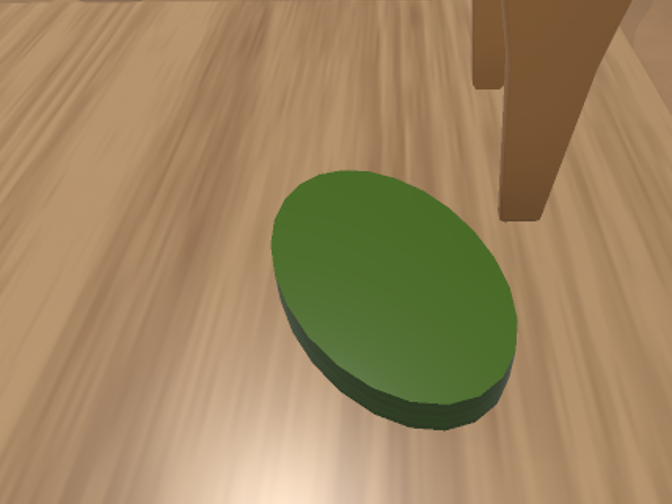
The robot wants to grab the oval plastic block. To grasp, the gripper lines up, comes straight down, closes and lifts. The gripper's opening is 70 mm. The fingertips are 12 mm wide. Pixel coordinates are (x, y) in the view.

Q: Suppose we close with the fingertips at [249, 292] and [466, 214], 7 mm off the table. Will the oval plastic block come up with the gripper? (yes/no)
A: yes
